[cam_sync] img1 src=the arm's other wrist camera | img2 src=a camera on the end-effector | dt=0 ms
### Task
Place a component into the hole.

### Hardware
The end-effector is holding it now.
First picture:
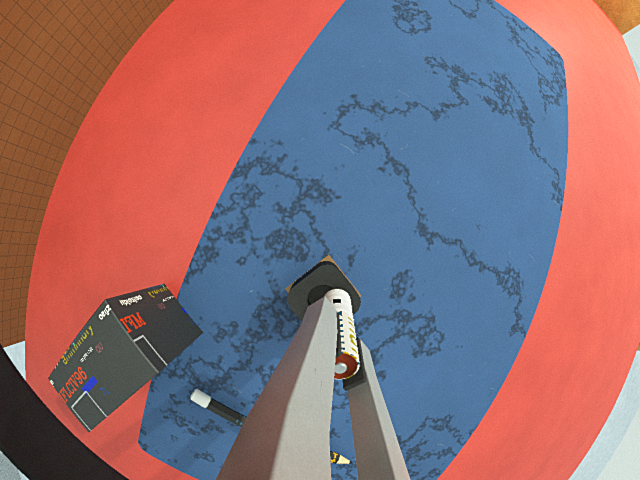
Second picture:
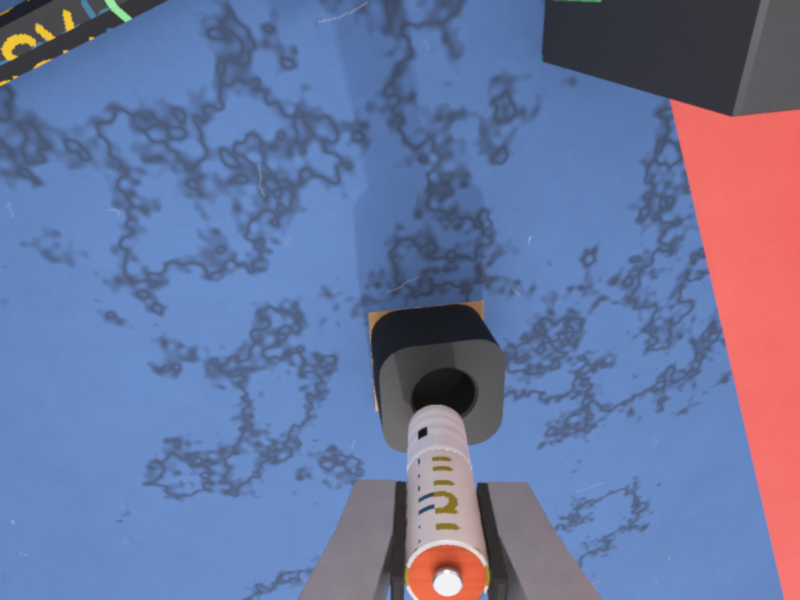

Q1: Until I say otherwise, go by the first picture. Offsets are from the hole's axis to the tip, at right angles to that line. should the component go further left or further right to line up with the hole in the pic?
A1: further left

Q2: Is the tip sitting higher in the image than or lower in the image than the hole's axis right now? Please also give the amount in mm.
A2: higher, 1.3 mm

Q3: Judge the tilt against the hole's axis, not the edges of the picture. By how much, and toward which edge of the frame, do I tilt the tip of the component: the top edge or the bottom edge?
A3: 15° toward the bottom edge

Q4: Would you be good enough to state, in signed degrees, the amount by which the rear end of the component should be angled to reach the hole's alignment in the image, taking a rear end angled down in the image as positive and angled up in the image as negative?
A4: -15°

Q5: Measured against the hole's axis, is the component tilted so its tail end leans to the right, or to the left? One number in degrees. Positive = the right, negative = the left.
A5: -3
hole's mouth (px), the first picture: (323, 301)
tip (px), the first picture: (336, 300)
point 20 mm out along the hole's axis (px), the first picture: (324, 311)
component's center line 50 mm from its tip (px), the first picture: (339, 366)
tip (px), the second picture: (436, 429)
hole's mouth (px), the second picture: (444, 397)
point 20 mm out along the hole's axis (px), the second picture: (464, 449)
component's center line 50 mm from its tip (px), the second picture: (447, 578)
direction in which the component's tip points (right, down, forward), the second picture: [0.03, -0.26, 0.96]
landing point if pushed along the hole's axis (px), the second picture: (432, 418)
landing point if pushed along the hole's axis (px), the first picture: (336, 298)
